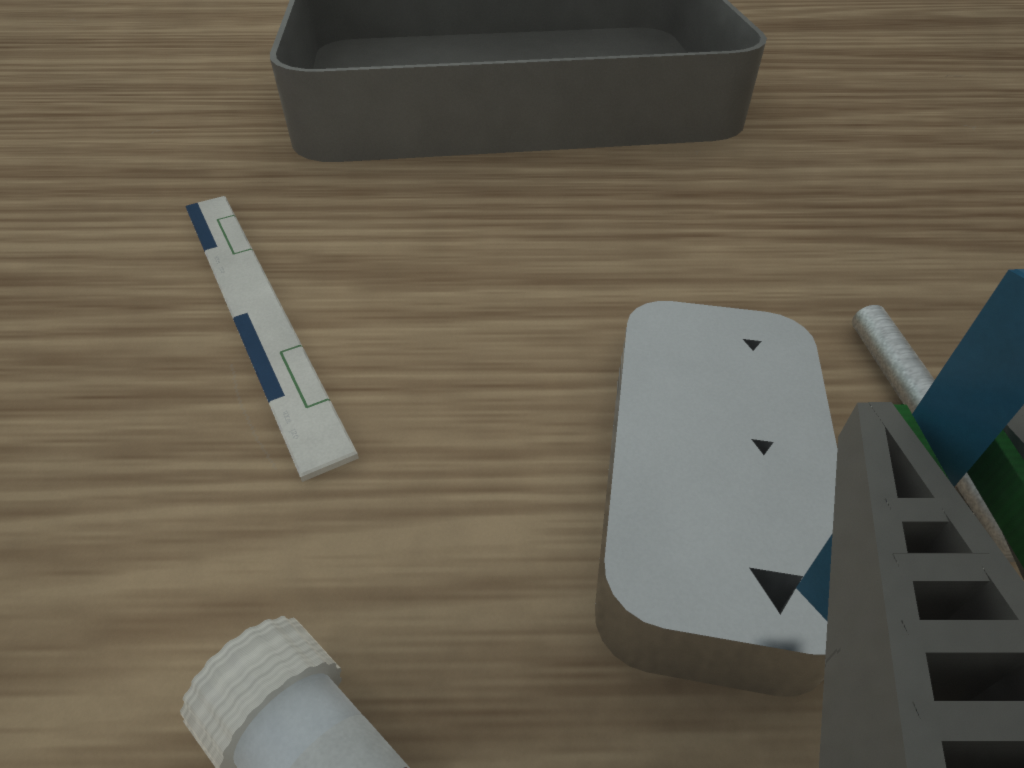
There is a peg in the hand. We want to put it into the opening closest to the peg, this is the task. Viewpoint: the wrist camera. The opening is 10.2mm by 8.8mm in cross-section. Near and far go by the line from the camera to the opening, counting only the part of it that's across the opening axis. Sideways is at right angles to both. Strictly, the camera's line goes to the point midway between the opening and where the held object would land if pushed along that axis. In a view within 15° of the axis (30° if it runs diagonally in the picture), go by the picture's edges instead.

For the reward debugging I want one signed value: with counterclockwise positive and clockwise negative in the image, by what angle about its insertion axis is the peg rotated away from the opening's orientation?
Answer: 10°
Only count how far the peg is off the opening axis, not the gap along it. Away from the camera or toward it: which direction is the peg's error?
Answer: Toward the camera.
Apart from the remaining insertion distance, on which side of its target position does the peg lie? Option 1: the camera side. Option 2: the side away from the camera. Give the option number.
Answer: 1
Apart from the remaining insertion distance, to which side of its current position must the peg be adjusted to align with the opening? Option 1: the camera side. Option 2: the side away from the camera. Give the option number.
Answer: 2
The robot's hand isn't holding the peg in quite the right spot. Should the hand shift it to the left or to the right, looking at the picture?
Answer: It should shift it to the left.
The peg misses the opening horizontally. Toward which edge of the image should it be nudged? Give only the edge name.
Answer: left
